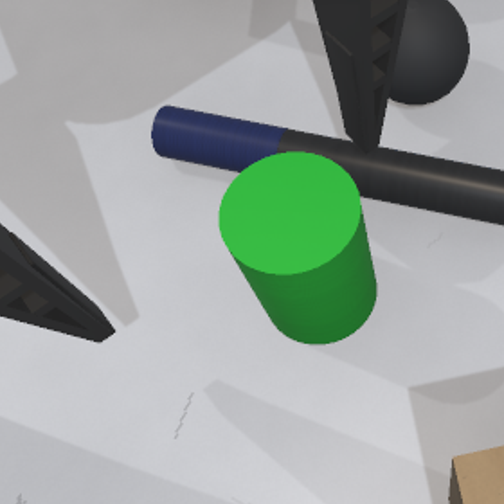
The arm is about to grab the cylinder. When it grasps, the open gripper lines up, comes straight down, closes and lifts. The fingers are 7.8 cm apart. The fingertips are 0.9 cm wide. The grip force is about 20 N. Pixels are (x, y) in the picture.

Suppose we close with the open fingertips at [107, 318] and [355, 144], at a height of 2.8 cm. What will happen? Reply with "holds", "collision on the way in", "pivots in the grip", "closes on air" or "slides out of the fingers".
slides out of the fingers
